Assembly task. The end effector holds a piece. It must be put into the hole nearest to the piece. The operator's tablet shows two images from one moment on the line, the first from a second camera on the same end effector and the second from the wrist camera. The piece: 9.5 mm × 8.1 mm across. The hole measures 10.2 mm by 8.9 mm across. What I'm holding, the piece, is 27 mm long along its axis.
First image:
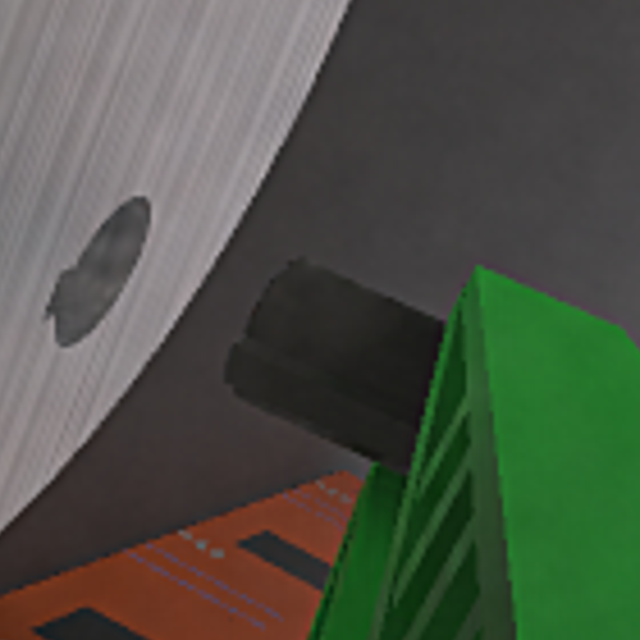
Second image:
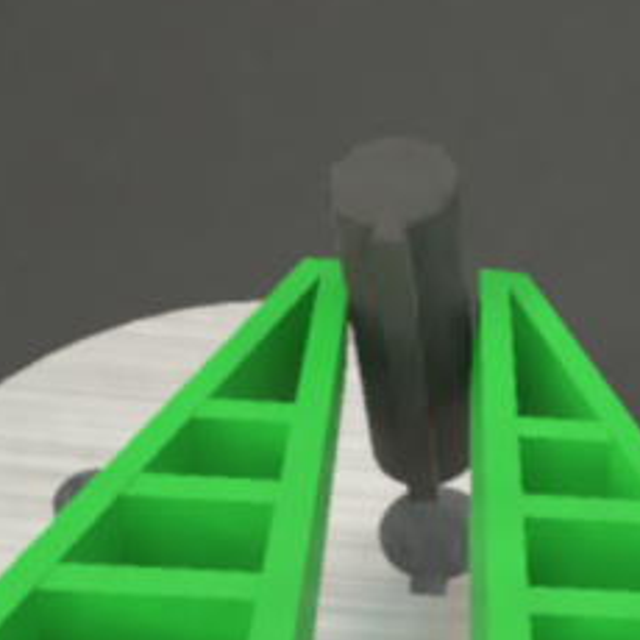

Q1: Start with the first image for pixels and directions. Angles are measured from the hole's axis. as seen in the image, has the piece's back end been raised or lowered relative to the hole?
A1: it's been raised.
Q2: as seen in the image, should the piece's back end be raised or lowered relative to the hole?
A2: it should be lowered.
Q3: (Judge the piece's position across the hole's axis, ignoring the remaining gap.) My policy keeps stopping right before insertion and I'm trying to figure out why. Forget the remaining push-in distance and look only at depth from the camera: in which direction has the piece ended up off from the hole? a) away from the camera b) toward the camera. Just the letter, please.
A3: a
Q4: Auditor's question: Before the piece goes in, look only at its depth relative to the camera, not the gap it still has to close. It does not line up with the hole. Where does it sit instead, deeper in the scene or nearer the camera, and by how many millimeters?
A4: Deeper in the scene, 1.2 mm
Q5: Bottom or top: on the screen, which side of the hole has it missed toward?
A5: top
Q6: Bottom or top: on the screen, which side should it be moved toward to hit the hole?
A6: bottom
